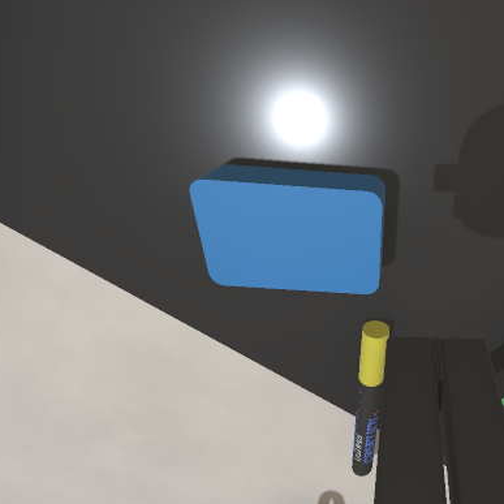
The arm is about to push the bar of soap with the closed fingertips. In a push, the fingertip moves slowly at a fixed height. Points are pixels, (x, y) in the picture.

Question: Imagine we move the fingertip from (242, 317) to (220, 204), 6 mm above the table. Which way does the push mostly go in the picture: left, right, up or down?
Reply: up

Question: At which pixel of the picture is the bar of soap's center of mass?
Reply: (297, 230)

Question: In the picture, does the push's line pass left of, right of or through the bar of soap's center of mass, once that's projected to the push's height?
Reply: Left of it

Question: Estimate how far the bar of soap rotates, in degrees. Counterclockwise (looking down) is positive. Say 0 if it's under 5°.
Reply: -38
